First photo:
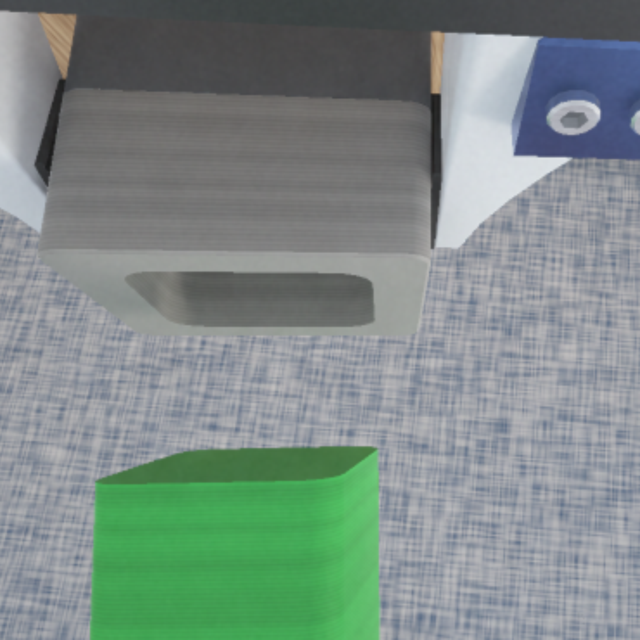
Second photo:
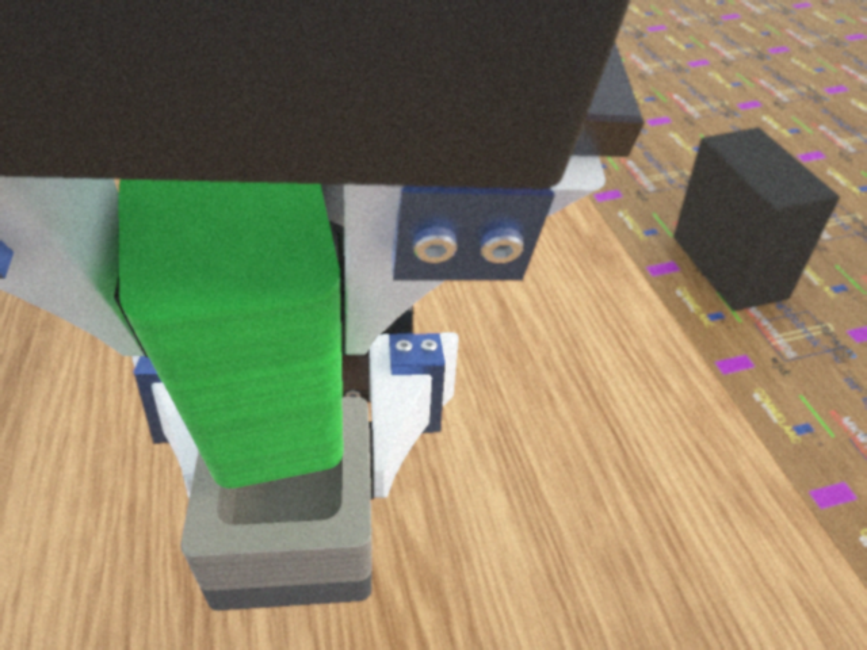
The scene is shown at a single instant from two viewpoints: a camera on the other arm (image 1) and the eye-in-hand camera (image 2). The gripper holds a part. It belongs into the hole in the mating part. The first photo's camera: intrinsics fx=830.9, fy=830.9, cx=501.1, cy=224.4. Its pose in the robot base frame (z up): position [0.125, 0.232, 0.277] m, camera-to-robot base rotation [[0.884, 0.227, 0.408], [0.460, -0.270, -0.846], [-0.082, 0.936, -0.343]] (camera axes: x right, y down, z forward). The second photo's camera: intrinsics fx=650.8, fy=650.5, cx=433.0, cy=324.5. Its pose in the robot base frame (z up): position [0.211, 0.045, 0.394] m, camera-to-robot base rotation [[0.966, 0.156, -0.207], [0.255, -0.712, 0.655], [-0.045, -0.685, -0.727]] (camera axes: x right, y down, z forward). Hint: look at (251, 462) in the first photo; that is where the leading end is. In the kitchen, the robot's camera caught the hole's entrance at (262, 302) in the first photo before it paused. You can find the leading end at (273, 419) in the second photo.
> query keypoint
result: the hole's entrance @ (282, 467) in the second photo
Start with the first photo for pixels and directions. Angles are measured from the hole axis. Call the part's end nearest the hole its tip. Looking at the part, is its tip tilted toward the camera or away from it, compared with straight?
toward
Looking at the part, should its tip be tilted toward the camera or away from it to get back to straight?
away
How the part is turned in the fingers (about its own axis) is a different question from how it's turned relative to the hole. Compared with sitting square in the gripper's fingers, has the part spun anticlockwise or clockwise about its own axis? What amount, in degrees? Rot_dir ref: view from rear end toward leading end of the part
10 deg anticlockwise
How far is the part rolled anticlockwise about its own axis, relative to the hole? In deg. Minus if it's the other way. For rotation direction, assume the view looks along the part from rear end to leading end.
+10
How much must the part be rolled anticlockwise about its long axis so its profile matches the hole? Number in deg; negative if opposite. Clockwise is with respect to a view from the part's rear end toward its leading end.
-10
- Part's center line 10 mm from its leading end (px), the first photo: (250, 543)
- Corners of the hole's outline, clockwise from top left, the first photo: (113, 270), (372, 273), (375, 326), (174, 326)
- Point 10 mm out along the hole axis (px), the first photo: (257, 376)
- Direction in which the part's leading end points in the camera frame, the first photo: [-0.03, -0.99, 0.13]
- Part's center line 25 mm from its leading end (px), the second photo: (260, 367)
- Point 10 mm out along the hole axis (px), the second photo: (278, 445)
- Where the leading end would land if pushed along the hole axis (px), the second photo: (282, 467)
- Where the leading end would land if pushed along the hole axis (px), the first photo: (262, 302)
